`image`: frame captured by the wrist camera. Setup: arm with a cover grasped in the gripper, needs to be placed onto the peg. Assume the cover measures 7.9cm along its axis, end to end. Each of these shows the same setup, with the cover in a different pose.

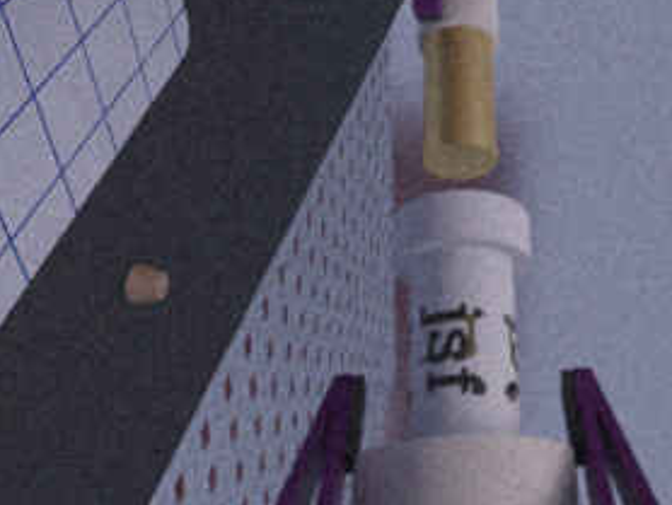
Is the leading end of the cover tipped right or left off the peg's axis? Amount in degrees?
0.0°
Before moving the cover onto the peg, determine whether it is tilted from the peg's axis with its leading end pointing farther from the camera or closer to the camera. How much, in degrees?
0.0°

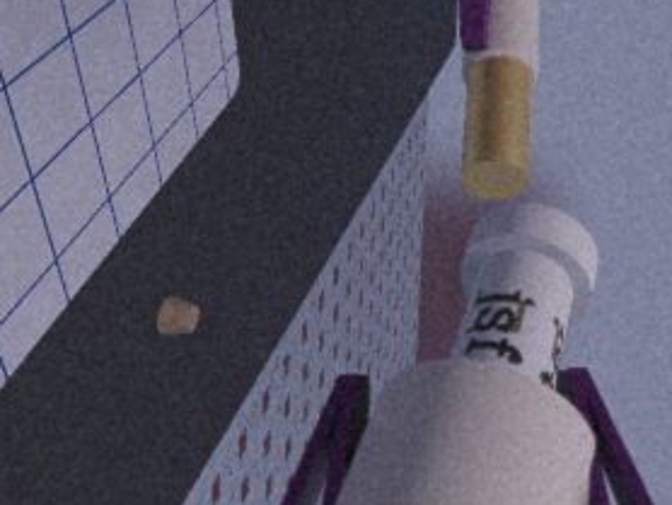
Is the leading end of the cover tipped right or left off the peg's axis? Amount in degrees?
right, 10.9°
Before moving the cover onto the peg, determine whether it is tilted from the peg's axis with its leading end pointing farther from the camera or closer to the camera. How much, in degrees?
farther, 17.7°

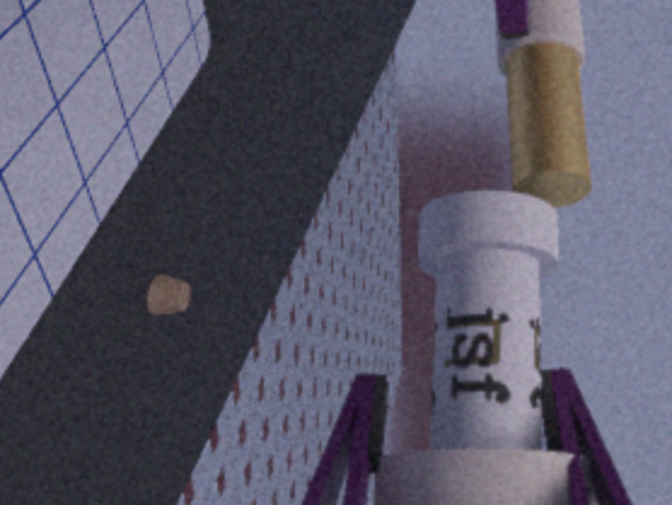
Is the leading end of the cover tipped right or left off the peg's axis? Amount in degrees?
right, 2.7°
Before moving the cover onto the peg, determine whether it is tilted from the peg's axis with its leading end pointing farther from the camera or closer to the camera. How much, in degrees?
closer, 4.7°
